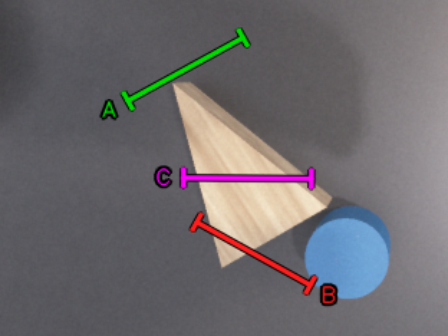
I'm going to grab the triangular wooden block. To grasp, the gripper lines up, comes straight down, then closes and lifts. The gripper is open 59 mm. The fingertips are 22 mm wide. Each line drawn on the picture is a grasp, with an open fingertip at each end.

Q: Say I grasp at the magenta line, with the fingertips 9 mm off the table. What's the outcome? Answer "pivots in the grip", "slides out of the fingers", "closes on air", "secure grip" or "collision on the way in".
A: collision on the way in
